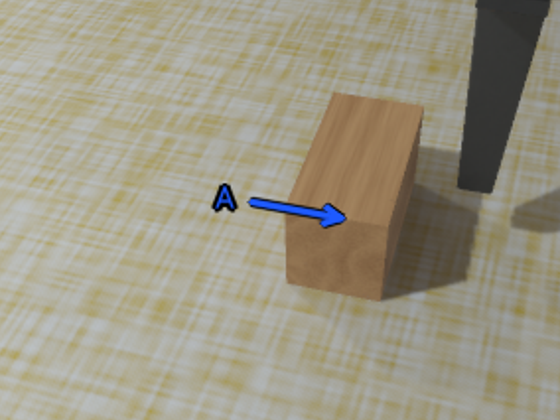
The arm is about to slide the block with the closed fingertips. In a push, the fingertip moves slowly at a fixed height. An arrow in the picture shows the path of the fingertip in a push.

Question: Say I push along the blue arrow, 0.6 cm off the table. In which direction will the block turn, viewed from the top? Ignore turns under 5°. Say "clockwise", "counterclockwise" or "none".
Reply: none
